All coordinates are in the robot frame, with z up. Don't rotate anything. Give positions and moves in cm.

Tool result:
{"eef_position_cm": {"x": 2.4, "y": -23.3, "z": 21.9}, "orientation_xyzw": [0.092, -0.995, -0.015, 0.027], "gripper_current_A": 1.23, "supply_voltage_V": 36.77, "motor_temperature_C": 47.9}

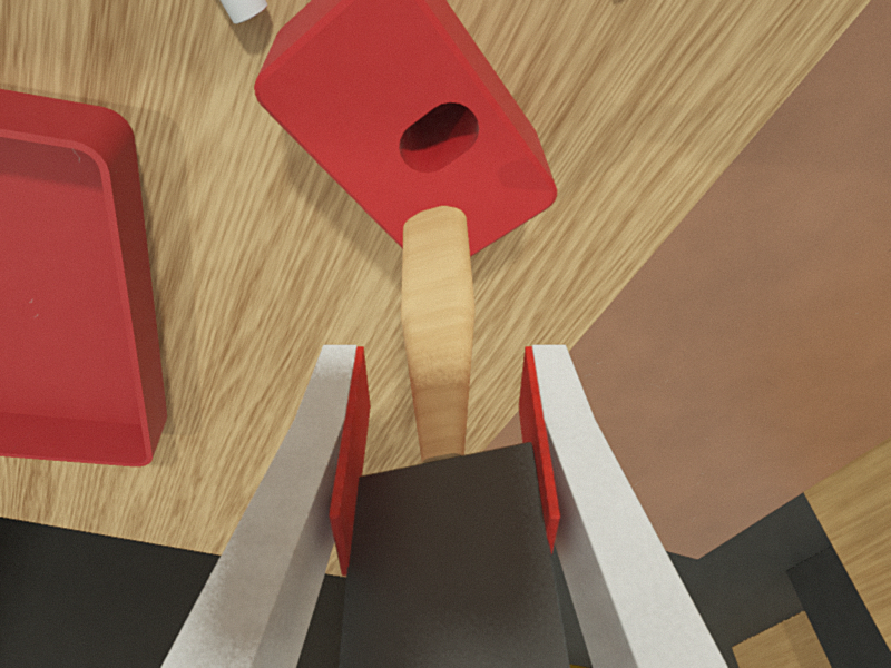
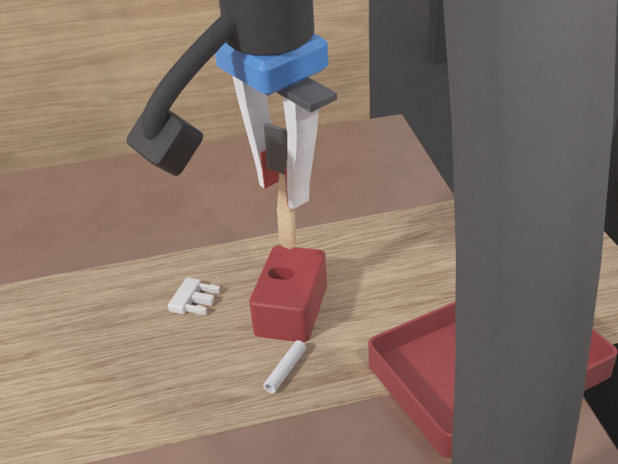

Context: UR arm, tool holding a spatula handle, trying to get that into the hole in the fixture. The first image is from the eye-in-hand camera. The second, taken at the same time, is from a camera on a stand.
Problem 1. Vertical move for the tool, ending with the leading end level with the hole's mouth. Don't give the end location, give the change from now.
{"x": 0.0, "y": 0.0, "z": -2.6}
